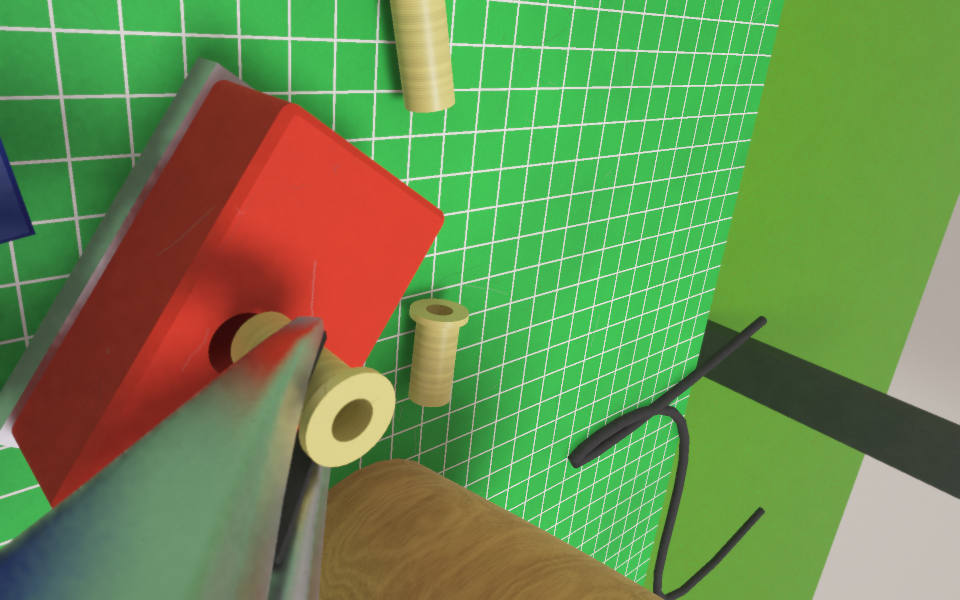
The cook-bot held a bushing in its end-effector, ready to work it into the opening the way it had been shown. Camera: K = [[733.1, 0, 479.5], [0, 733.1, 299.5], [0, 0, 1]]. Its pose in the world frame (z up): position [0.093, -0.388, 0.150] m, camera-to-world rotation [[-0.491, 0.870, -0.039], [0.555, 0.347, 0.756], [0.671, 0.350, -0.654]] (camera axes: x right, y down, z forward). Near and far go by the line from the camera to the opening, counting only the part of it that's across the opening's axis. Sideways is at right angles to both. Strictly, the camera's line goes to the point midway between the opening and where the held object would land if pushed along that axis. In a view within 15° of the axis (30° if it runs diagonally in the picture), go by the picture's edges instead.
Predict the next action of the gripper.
Tilt the bushing's rear end 4 degrees toward the viewer, pivoting on its tip. Shift the bushing 3 mm toward the bottom of the picture. Then push it straight in.

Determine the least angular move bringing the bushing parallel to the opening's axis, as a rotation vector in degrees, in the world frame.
[3, -2, 0]

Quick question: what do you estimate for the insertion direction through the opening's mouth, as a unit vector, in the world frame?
[0.00, 0.00, -1.00]

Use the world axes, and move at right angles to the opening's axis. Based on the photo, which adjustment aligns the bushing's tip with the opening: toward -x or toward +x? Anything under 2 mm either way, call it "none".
+x

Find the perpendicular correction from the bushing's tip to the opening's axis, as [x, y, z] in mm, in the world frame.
[2.5, -0.8, 0.0]
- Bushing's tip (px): (263, 343)
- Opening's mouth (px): (242, 345)
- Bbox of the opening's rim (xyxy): [208, 312, 275, 377]
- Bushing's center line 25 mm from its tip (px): (342, 411)
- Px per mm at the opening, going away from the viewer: 4.5
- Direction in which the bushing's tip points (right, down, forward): [-0.68, -0.40, 0.61]
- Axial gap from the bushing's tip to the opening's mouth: 4 mm
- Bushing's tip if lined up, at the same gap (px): (252, 353)
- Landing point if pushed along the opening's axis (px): (253, 334)
